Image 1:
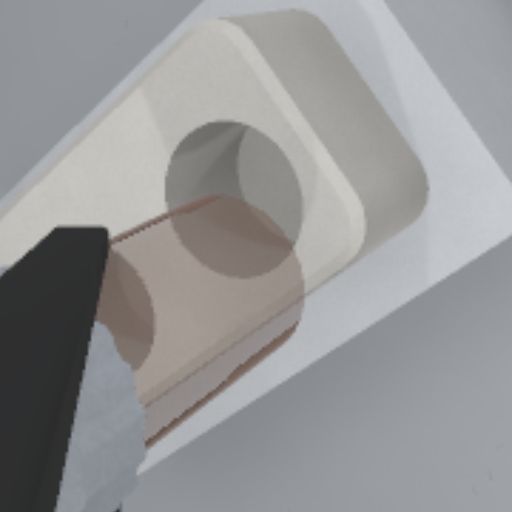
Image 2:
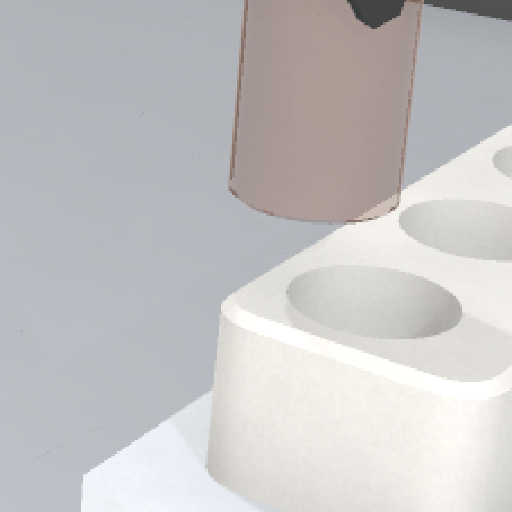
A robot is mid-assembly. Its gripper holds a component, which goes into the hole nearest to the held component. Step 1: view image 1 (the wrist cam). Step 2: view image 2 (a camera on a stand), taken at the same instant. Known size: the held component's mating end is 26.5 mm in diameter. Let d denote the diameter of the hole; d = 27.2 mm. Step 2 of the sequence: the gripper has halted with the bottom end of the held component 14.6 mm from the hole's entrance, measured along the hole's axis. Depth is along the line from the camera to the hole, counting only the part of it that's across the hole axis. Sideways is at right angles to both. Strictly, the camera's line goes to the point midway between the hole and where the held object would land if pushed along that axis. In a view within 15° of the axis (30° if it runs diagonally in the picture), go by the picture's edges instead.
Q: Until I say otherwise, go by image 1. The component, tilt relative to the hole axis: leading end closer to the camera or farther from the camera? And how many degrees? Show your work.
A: If it were straight, the component would be seen about 35° from end-on
It's seen about 38° from end-on
Its rear end leans 38 - 35 = 3° farther from the camera, so its leading end points closer to the camera
So: closer, 3°
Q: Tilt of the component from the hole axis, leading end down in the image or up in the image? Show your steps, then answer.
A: Leading end at (232, 275)
30 mm back along its center line: (113, 348)
If it were straight, that would be at (114, 337)
The difference has a component of 9.9 px down in the image
At about 7.61 px/mm, that's 9.9 / 7.61 = 1.3 mm
Its rear end leans asin(1.3 / 30) = 2° that way, so its leading end points up in the image
So: up
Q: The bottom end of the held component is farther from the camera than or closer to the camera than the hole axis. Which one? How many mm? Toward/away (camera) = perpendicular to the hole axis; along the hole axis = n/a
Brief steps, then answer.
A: Image 1: leading end at (232, 275), hole at (231, 200)
Image 2: leading end at (313, 198), hole at (374, 300)
Let g be the gap along the axis, d the offset away from image 1's camera, and s the offset downward in image 1
s ≈ 11.0 mm
In image 1 it looks 4.3 mm out along the axis: 0.56 g + 0.83 d - 0.05 s = 4.3
In image 2 it looks 14.6 mm out along the axis: 0.91 g + 0.34 d + 0.23 s = 14.6
Solving: g = 14.8 mm, d = -4.2 mm
So: closer, 4.2 mm
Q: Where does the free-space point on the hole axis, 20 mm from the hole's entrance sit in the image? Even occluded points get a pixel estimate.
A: (164, 228)
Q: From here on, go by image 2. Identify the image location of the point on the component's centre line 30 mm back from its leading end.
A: (331, 10)
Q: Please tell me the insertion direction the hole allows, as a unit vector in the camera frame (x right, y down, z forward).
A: [-0.05, 0.93, 0.38]
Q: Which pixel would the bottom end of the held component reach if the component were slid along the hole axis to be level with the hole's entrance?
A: (303, 283)
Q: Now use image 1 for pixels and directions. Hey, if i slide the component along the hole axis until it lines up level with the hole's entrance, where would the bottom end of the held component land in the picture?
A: (277, 252)
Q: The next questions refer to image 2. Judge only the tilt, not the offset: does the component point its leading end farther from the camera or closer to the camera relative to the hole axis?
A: closer
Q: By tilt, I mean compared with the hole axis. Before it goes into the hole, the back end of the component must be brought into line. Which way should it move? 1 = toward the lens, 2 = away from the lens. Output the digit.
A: 1
